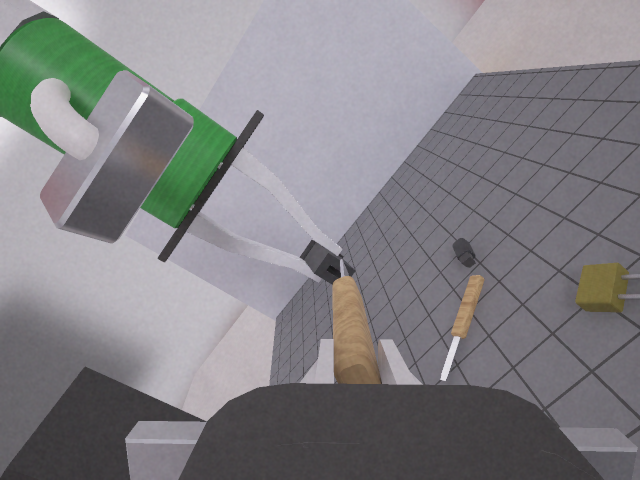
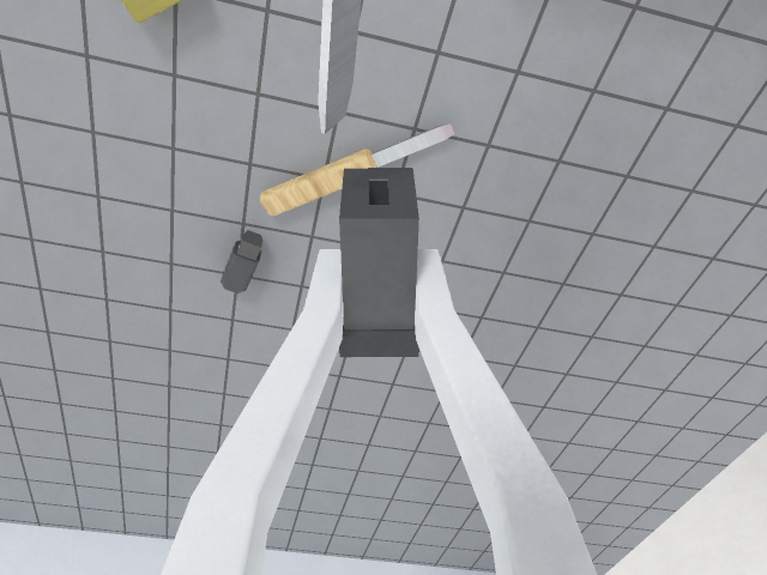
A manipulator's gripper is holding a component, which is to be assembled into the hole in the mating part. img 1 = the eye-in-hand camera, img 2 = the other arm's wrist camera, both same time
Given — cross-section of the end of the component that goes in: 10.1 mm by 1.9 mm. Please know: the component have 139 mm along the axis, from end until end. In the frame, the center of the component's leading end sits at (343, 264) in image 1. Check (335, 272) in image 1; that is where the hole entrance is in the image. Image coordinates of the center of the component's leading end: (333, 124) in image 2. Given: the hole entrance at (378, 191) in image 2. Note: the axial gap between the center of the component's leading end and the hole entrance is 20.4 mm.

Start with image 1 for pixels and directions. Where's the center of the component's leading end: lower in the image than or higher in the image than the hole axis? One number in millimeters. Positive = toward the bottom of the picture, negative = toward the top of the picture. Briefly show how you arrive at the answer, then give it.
Tip at (343, 264), hole at (335, 272)
Gap along the axis ≈ 20.4 mm
Pushed straight in, it lands at (334, 255)
Its miss has a component of 16.1 px toward the top of the picture
Scale that way ≈ 1.3 px/mm
Offset = 16.1 / 1.3 = 12.4 mm
Final answer: -12.4
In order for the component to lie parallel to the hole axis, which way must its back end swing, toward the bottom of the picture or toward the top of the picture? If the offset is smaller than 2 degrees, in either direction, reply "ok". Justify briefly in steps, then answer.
Tip at (343, 264)
50 mm back along its center line: (346, 288)
If it were straight, that would be at (372, 292)
The difference has a component of 5.0 px toward the top of the picture
At about 1.72 px/mm, that's 5.0 / 1.72 = 2.9 mm
Its back end leans asin(2.9 / 50) = 3° that way, so its tip points toward the bottom of the picture
Final answer: Down
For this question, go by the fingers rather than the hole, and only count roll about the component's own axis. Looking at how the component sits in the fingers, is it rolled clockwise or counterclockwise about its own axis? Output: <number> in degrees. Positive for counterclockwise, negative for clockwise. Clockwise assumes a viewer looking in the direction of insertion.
23
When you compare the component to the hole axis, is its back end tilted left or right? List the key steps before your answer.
Tip at (343, 264)
50 mm back along its center line: (346, 288)
If it were straight, that would be at (372, 292)
The difference has a component of 24.7 px left
At about 1.74 px/mm, that's 24.7 / 1.74 = 14.2 mm
Its back end leans asin(14.2 / 50) = 16° that way, so its tip points right
Final answer: Left
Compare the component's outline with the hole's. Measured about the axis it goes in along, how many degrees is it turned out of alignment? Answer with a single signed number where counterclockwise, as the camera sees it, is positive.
-31 degrees
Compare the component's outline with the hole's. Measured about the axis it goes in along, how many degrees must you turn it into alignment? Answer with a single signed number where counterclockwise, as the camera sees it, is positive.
+31 degrees
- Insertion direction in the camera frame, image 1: [-0.25, -0.24, 0.94]
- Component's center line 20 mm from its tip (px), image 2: (340, 38)
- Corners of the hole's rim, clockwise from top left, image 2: (369, 179), (387, 179), (388, 203), (369, 204)
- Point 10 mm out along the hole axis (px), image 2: (378, 153)
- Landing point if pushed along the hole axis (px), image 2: (337, 206)
